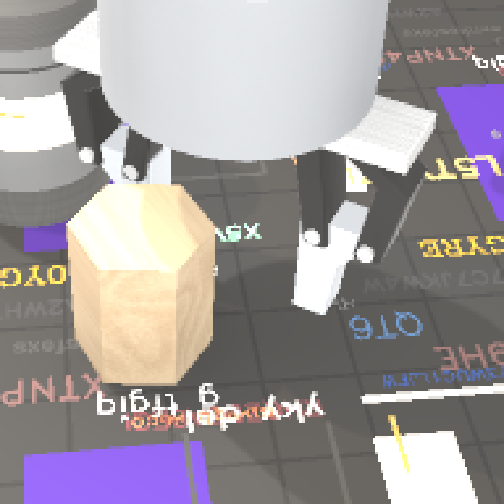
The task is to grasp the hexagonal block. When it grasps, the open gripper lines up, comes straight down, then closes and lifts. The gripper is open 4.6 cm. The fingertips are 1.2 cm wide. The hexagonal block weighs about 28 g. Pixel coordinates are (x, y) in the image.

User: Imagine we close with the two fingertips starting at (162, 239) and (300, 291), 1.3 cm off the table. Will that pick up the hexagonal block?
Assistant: No.
